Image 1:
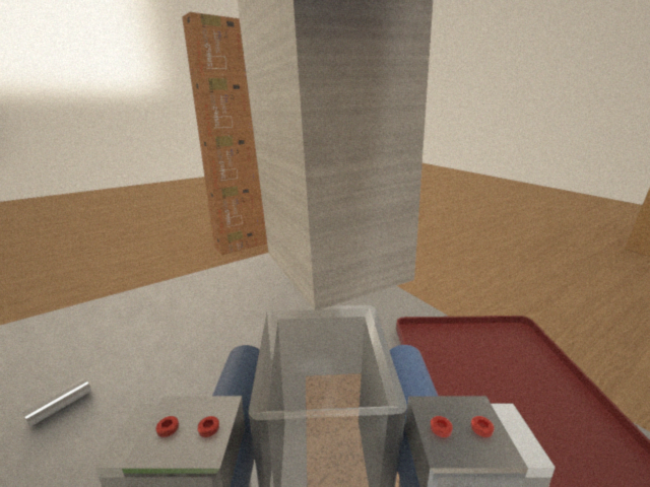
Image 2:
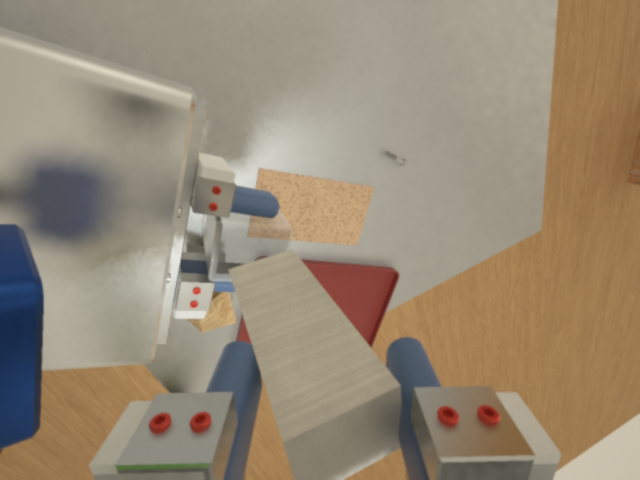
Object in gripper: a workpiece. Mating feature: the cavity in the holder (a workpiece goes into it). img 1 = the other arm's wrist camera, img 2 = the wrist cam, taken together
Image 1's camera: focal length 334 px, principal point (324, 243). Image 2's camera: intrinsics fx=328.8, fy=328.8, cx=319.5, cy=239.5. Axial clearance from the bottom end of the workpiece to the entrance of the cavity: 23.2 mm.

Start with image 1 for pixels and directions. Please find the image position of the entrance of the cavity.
(324, 350)
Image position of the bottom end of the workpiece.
(334, 266)
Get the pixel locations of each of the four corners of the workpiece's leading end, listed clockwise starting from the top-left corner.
(268, 254), (347, 236), (414, 280), (315, 311)
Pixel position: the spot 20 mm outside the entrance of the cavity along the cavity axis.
(324, 284)
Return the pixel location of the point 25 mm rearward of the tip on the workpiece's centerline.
(330, 162)
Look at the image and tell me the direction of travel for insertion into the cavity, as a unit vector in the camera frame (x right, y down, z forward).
[0.00, 0.91, 0.40]
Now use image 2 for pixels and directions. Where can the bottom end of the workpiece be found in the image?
(267, 281)
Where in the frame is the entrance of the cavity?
(252, 254)
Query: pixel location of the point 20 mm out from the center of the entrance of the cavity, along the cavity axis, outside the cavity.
(259, 272)
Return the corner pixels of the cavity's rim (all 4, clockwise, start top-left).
(223, 226), (287, 233), (277, 277), (215, 275)
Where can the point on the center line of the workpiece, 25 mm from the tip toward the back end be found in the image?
(281, 309)
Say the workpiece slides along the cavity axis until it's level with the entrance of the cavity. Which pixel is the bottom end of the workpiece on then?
(257, 258)
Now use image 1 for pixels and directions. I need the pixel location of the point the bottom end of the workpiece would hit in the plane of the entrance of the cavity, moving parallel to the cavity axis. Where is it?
(333, 341)
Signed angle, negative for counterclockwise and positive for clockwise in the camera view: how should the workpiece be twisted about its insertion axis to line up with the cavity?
22.7°
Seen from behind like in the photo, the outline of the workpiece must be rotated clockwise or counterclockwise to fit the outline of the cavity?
clockwise
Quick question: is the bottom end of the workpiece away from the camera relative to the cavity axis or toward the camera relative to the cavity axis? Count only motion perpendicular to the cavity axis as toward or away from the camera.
Away
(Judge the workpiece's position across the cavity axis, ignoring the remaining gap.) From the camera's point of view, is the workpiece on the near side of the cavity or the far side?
The far side.
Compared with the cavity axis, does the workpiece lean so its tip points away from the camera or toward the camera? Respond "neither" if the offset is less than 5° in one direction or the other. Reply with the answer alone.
neither
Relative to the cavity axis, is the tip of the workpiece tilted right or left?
Right
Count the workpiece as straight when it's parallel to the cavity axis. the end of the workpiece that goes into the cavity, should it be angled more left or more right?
left
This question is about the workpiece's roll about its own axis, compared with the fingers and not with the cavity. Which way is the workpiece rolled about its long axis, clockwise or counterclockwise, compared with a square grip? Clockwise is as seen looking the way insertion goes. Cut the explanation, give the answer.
Counterclockwise
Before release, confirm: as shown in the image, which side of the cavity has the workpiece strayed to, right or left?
Right
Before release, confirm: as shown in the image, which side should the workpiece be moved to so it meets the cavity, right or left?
Left
